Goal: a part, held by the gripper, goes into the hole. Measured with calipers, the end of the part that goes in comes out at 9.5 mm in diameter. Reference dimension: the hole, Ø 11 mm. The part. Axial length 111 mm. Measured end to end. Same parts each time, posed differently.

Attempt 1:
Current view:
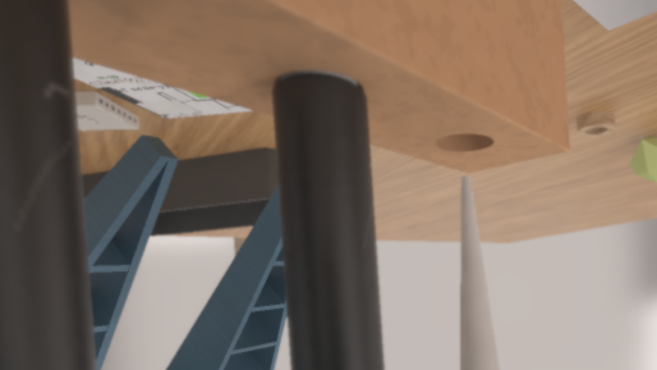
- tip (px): [465, 177]

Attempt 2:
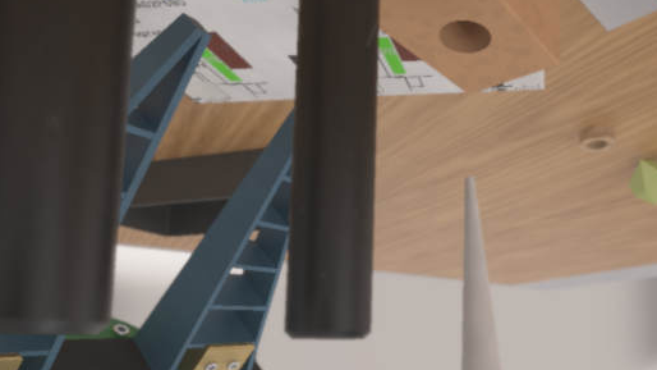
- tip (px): [469, 177]

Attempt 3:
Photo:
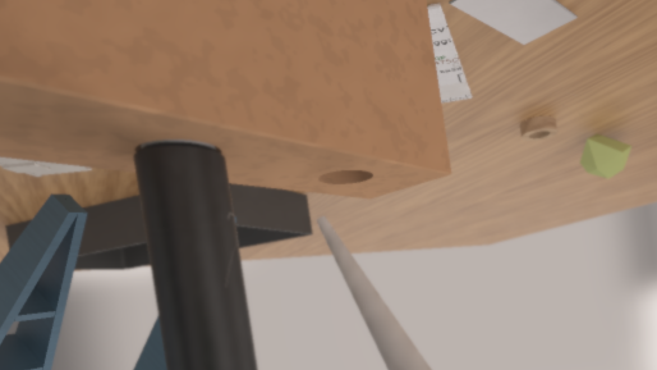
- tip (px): [320, 218]

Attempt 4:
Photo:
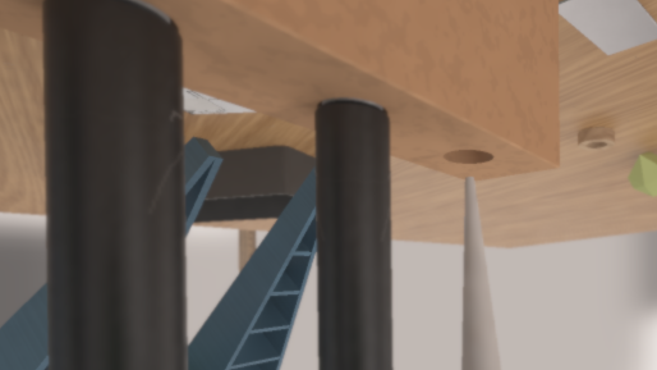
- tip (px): [469, 177]

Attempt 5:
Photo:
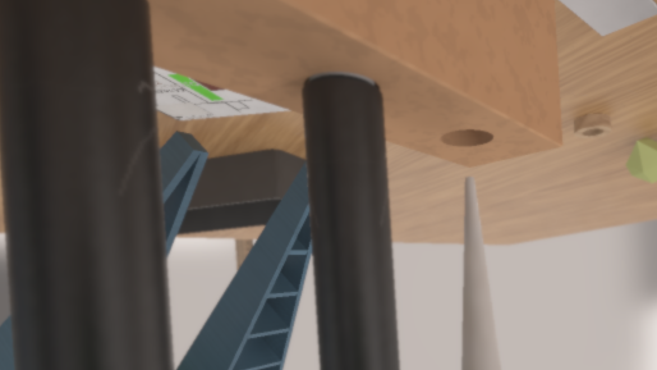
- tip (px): [469, 177]
